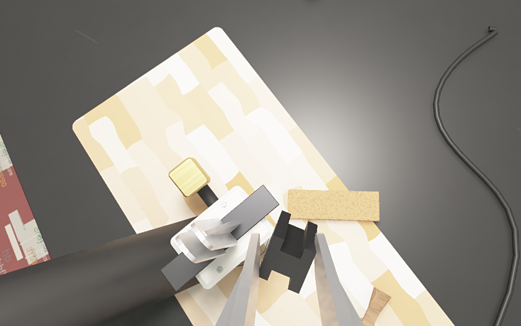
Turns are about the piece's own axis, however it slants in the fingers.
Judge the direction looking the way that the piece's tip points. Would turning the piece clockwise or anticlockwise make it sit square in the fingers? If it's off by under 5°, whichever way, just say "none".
anticlockwise
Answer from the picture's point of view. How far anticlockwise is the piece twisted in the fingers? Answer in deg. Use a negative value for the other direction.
-21
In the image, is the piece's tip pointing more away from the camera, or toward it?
away
